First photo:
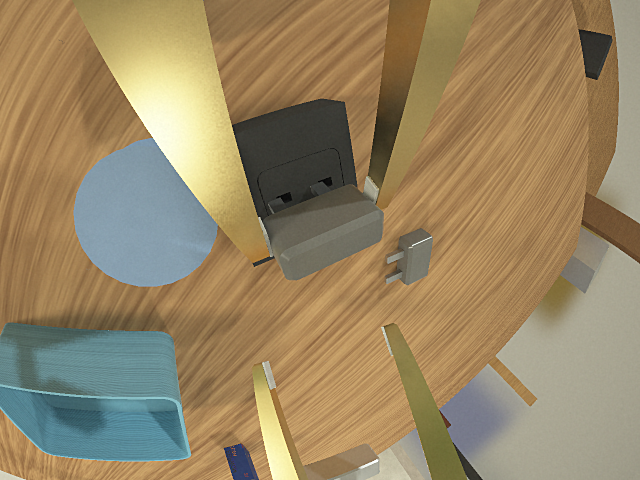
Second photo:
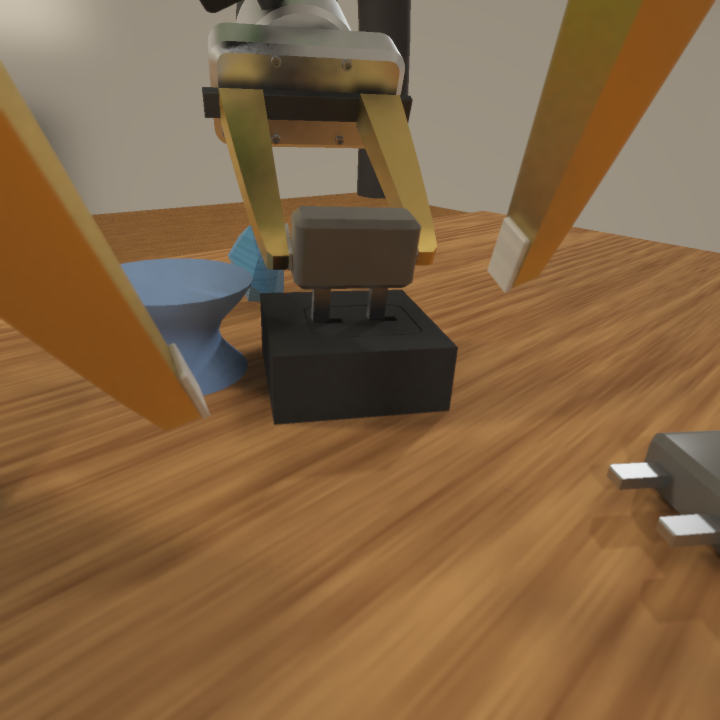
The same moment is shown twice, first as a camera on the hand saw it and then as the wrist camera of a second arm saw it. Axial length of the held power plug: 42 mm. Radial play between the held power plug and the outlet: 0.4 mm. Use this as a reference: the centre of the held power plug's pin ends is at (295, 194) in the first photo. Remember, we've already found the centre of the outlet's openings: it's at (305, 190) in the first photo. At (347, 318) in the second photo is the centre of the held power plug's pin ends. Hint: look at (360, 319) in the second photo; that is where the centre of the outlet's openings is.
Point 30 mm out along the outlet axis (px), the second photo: (364, 243)
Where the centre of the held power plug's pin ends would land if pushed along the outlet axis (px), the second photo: (347, 320)
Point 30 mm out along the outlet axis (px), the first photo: (333, 216)
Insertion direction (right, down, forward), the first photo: [-0.41, -0.48, 0.77]
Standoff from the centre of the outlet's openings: 1 mm
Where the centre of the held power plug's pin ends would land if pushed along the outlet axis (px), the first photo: (295, 194)
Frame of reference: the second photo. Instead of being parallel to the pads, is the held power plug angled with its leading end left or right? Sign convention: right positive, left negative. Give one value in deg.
-1.4
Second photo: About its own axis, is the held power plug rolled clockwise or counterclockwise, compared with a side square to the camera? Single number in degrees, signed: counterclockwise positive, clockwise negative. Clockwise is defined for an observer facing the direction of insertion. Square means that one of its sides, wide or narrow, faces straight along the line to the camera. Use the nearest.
13.8
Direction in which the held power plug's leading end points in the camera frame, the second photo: [-0.09, 0.83, 0.55]
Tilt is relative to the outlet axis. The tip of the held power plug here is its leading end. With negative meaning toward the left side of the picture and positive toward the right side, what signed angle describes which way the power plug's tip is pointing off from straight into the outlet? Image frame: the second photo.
-2.6°
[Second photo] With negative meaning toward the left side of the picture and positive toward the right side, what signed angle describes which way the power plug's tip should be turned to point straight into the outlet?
+2.6°
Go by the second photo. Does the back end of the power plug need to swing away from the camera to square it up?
Yes
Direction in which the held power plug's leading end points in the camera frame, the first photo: [-0.44, -0.60, 0.67]
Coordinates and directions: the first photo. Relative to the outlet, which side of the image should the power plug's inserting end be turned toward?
Right
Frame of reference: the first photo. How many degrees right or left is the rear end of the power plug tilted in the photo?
2.3° right.
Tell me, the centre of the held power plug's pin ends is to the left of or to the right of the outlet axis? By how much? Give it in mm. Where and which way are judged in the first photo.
Left, 5 mm
